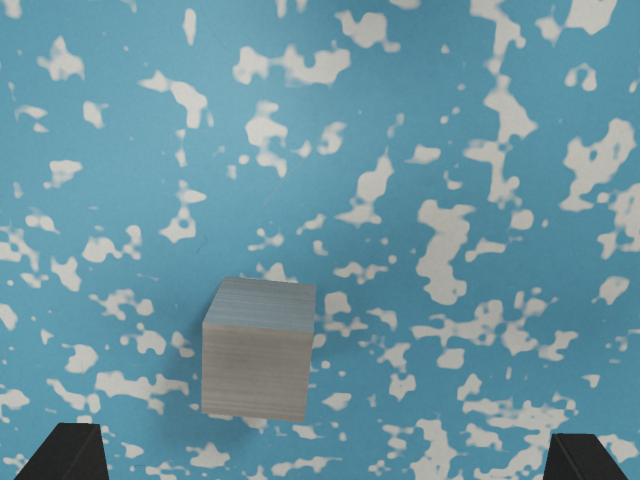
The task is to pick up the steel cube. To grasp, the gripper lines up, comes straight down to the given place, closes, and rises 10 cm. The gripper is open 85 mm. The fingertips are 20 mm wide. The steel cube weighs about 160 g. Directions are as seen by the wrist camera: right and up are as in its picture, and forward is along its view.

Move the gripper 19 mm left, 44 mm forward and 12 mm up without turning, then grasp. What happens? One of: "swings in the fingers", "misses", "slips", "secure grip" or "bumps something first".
secure grip

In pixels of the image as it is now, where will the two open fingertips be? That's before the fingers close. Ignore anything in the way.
(106, 353) and (407, 359)

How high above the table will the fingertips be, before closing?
15 mm

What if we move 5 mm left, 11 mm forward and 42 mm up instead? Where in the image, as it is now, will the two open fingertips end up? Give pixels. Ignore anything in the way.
(105, 248) and (499, 254)

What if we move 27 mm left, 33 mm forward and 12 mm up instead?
(56, 361) and (382, 367)
